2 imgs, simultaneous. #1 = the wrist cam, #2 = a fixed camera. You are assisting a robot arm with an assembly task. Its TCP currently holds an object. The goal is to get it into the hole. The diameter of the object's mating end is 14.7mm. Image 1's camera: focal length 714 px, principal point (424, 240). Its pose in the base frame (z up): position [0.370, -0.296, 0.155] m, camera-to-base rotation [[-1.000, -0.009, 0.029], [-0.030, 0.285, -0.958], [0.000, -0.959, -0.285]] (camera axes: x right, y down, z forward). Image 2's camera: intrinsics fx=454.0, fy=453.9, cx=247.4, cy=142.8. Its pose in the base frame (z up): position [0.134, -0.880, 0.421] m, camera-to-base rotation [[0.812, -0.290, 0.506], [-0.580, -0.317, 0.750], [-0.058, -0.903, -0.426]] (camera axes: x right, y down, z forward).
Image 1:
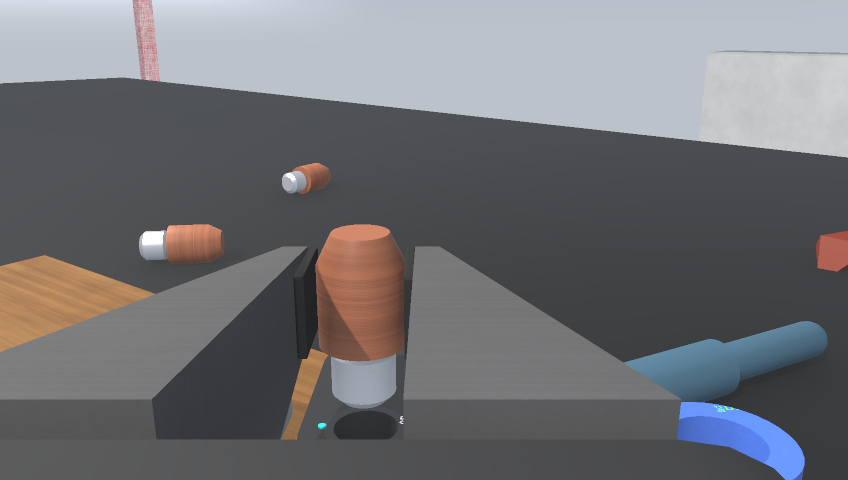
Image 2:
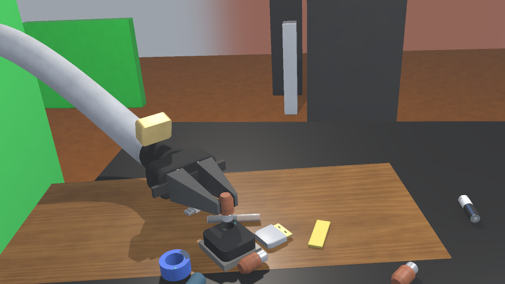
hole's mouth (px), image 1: (365, 427)
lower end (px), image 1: (364, 397)
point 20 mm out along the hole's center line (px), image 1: (363, 350)
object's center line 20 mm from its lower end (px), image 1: (362, 317)
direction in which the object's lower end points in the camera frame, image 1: [0.00, 0.96, 0.29]
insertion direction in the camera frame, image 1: [0.00, 0.96, 0.29]
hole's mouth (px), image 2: (228, 226)
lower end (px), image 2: (227, 220)
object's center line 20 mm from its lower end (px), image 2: (226, 207)
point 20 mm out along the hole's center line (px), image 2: (227, 213)
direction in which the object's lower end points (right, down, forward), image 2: [0.06, 0.90, 0.43]
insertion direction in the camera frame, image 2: [0.06, 0.90, 0.43]
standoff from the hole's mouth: 8.7 mm
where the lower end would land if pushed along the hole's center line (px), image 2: (228, 225)
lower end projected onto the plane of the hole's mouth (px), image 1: (365, 430)
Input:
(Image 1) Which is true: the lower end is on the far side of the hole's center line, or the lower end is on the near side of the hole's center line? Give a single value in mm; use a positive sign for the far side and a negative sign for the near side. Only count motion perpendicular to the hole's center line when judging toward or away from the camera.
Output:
-1.2
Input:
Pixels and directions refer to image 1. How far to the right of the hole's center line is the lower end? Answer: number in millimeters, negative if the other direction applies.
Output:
-0.1
